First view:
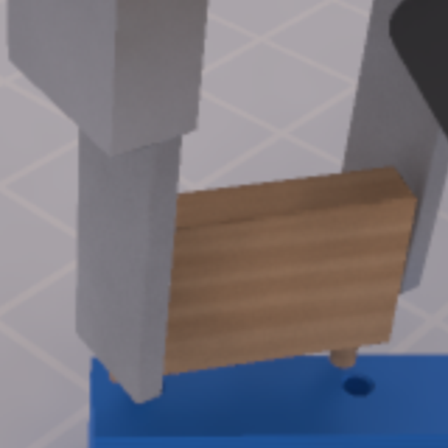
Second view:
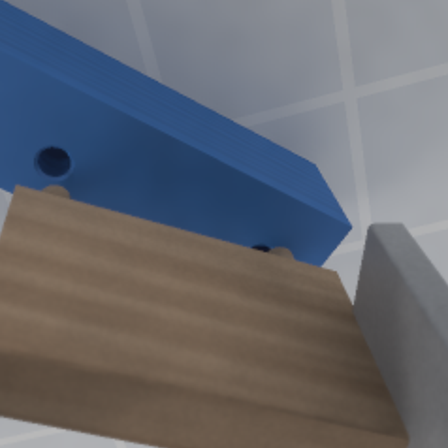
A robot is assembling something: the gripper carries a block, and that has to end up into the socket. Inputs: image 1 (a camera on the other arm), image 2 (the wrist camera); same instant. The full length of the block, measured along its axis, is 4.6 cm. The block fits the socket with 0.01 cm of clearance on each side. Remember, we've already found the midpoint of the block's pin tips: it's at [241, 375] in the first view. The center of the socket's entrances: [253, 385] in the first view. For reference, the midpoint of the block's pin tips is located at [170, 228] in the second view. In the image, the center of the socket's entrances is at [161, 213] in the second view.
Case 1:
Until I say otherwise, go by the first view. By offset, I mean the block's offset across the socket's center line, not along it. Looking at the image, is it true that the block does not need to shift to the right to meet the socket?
No
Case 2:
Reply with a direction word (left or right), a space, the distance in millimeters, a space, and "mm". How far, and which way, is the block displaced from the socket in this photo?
left 2.7 mm
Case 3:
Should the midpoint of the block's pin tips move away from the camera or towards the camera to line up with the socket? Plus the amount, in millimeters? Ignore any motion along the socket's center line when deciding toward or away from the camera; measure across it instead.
towards, 0.6 mm
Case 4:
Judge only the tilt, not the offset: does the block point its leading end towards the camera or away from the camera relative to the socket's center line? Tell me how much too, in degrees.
towards, 1.0°
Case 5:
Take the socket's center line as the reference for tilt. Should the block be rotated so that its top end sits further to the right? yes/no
yes
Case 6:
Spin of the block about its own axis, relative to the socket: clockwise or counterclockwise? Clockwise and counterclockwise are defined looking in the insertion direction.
counterclockwise
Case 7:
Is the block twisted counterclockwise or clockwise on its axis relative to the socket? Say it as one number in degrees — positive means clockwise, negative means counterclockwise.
-9.7
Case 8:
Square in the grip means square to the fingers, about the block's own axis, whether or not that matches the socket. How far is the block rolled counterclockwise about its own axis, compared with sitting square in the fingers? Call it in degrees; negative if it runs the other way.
-19.4
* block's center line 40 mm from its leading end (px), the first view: [255, 226]
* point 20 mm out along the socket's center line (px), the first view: [263, 316]
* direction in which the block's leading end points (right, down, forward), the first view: [0.01, 0.75, 0.66]
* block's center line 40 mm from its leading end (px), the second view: [188, 387]
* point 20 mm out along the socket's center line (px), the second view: [166, 273]
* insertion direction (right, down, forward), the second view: [-0.03, -0.48, 0.88]
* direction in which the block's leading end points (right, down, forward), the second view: [-0.04, -0.51, 0.86]
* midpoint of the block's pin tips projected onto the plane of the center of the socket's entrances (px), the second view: [170, 223]
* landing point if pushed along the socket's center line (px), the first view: [241, 381]
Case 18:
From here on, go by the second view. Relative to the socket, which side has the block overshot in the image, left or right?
Right
